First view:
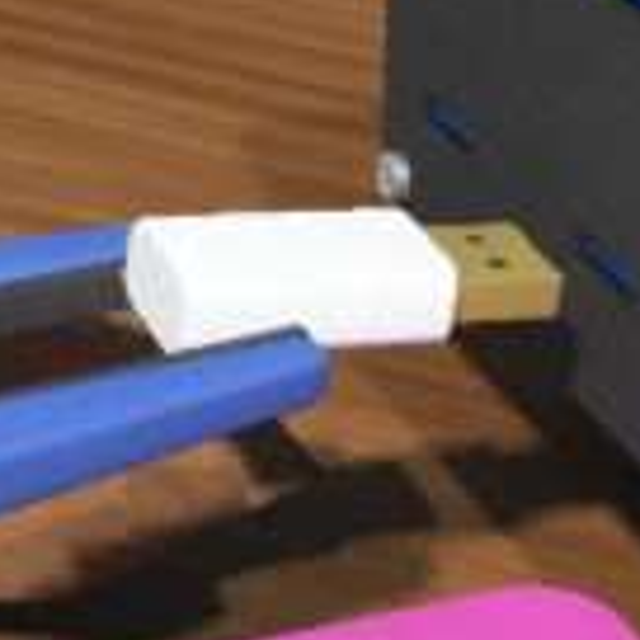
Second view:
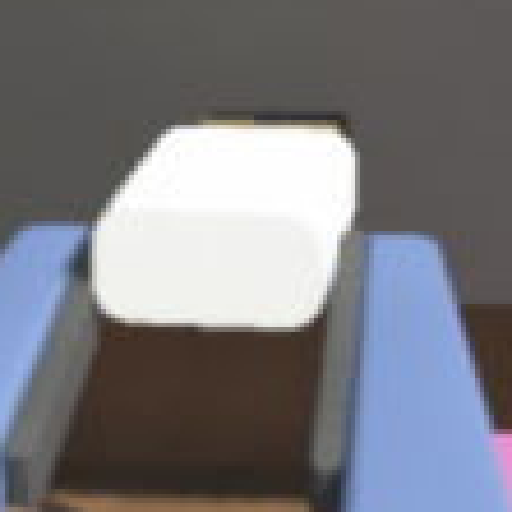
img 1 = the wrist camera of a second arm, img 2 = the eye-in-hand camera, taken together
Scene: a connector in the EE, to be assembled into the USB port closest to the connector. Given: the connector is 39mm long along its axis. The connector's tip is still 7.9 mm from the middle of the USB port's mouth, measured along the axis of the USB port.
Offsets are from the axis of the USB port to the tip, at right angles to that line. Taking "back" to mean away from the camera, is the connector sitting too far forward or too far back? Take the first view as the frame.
too far forward

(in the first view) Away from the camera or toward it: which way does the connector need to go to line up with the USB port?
away

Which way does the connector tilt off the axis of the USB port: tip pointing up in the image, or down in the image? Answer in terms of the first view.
down

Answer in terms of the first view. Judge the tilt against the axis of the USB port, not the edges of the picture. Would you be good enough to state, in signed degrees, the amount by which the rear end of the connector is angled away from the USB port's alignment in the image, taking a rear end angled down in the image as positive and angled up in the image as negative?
-6.2°

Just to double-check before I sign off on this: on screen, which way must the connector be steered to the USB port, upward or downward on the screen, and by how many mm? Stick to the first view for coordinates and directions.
Downward, 1.5 mm

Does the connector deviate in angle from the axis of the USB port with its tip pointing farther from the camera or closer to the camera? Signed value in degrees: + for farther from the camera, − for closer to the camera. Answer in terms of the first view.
2.5
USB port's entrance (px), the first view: (603, 273)
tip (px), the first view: (534, 269)
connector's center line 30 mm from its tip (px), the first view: (244, 283)
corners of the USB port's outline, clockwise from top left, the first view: (576, 224), (635, 277), (631, 323), (573, 269)
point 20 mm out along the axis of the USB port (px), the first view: (419, 305)
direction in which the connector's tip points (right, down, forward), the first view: [0.87, -0.02, 0.50]
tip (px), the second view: (270, 148)
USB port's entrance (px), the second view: (278, 139)
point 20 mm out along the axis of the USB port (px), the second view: (256, 217)
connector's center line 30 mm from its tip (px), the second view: (224, 235)
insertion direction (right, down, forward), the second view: [0.05, -0.22, 0.97]
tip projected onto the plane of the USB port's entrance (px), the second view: (278, 120)
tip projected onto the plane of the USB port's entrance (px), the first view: (605, 257)
